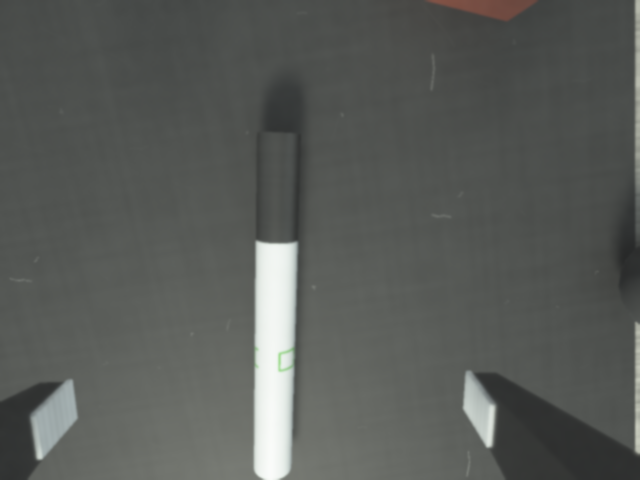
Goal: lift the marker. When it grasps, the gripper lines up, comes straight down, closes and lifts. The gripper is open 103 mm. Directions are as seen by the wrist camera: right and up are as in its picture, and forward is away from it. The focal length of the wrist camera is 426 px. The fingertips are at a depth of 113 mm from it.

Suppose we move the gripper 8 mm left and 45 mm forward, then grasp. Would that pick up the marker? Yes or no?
No
